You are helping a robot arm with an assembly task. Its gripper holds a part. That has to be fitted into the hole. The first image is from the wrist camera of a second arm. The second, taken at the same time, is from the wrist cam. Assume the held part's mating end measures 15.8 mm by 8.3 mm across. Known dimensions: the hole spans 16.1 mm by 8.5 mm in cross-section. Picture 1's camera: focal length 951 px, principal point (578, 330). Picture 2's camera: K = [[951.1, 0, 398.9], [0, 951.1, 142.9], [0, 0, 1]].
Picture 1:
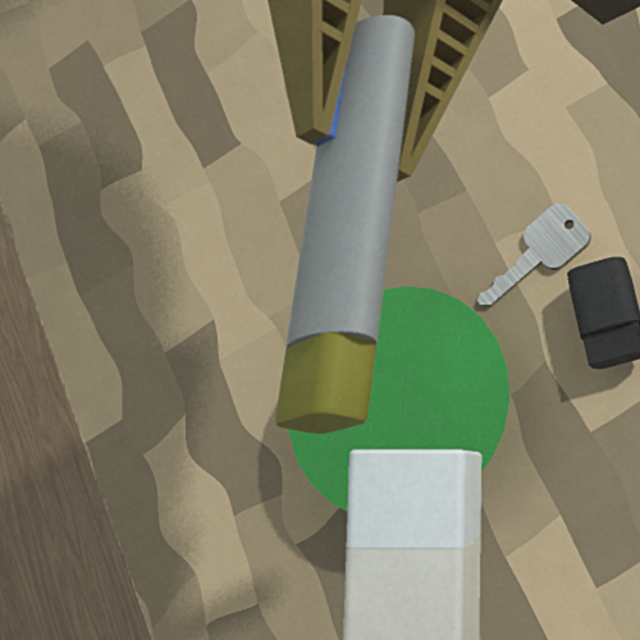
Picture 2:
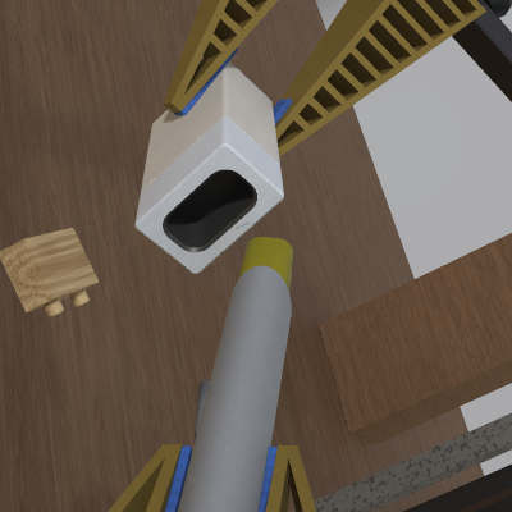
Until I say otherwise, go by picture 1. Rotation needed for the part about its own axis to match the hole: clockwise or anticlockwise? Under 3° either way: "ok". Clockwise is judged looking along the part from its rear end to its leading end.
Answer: clockwise
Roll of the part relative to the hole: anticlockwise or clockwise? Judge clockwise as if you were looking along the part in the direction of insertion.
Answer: anticlockwise
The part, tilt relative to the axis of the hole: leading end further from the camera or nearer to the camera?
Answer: nearer
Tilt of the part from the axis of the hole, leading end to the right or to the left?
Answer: left
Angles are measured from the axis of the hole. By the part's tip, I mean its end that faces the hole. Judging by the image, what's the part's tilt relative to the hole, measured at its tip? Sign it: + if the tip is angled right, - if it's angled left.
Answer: -4.9°
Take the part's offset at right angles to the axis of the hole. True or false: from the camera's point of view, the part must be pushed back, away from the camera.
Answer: False
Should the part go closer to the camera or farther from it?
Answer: Closer
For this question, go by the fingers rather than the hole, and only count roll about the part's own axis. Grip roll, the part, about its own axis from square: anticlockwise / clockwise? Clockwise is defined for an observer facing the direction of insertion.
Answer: clockwise
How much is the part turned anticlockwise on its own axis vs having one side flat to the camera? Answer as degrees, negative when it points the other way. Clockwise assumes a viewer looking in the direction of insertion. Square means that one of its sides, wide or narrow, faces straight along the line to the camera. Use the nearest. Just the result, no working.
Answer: 25.9
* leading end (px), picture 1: (319, 423)
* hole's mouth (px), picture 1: (420, 451)
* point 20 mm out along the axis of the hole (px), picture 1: (424, 310)
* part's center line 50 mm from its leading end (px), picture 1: (362, 112)
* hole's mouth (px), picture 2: (210, 211)
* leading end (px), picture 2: (268, 272)
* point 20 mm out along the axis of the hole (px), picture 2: (208, 271)
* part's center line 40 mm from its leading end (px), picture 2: (233, 443)
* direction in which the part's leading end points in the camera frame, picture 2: [0.00, -0.48, 0.88]
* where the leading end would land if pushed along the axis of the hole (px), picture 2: (267, 261)
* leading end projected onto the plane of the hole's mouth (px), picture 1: (318, 451)
